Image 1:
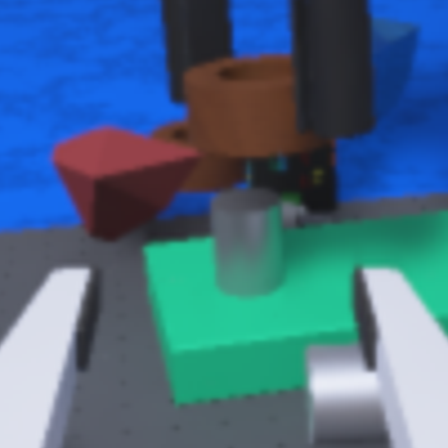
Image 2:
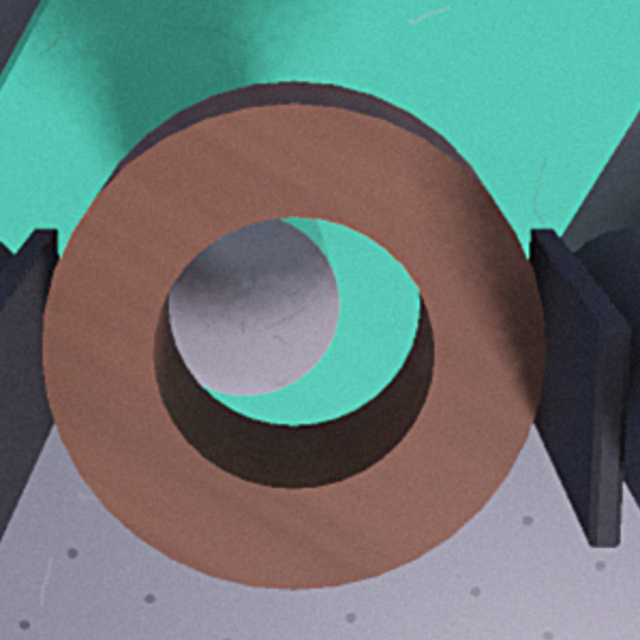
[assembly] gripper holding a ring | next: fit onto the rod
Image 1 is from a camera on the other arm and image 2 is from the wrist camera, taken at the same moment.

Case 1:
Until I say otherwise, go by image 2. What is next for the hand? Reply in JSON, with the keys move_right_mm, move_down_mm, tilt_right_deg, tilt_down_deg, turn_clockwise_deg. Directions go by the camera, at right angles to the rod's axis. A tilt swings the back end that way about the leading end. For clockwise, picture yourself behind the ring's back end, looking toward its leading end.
{"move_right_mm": -4.1, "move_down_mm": 4.7, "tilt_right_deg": 3, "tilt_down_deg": 0, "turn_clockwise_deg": 0}
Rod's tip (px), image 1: (245, 200)
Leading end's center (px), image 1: (265, 134)
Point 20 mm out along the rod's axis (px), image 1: (242, 131)
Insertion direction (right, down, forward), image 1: [0.05, 0.95, 0.31]
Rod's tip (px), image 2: (246, 305)
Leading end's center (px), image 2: (294, 305)
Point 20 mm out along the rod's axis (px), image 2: (250, 357)
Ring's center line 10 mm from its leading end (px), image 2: (294, 332)
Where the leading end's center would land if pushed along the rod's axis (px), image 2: (285, 261)
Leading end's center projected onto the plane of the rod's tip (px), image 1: (268, 199)
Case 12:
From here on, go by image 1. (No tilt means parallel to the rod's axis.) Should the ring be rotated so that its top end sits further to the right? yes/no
yes
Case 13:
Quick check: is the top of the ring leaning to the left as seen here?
Yes.
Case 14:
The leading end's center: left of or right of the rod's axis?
Right
